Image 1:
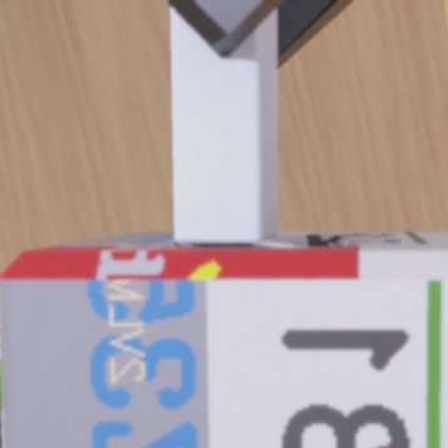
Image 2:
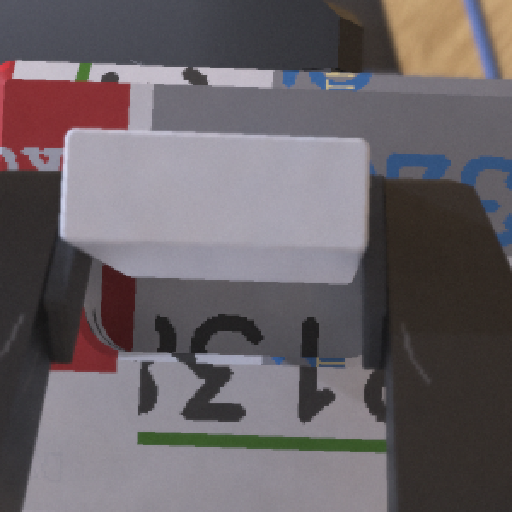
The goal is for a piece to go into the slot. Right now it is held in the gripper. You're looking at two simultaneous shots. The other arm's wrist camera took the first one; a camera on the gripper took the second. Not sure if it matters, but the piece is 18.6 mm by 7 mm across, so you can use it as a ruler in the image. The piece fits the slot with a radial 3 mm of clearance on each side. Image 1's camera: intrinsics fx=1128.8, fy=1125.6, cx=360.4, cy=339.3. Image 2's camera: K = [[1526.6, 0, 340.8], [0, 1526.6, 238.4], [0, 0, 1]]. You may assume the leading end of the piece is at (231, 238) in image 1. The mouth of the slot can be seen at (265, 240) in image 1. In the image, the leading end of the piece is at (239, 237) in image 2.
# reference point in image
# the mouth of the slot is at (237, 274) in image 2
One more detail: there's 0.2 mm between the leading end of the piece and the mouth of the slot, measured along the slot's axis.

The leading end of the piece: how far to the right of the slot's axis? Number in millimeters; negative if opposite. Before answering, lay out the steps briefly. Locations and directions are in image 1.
Leading end at (231, 238), slot at (265, 240)
Gap along the axis ≈ 0.2 mm
Pushed straight in, it lands at (231, 240)
Its miss has a component of 34.0 px to the left
Scale that way ≈ 11.53 px/mm
Offset = 34.0 / 11.53 = 2.9 mm
So: -2.9
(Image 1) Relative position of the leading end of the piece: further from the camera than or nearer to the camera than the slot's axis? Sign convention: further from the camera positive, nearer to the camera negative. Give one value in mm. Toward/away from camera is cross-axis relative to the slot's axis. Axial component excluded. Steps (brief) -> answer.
Leading end at (231, 238), slot at (265, 240)
Gap along the axis ≈ 0.2 mm
Pushed straight in, it lands at (231, 240)
Its miss has a component of 0.2 px further from the camera
Scale that way ≈ 0.45 px/mm
Offset = 0.2 / 0.45 = 0.4 mm
So: 0.4
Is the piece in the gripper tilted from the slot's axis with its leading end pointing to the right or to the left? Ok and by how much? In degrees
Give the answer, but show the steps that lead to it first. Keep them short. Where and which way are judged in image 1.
Leading end at (231, 238)
10 mm back along its center line: (229, 121)
If it were straight, that would be at (229, 121)
The difference has a component of 0.4 px to the right
At about 11.69 px/mm, that's 0.4 / 11.69 = 0.0 mm
Its back end leans asin(0.0 / 10) = 0° that way
So: 0°
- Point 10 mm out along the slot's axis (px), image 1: (263, 124)
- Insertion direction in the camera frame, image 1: [0.00, 0.99, 0.13]
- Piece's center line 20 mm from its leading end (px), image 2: (225, 210)
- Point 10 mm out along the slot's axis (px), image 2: (230, 264)
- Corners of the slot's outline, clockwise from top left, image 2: (89, 189), (392, 200), (387, 360), (81, 349)
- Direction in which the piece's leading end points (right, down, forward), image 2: [-0.02, 0.09, 1.00]
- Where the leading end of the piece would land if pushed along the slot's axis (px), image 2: (240, 237)
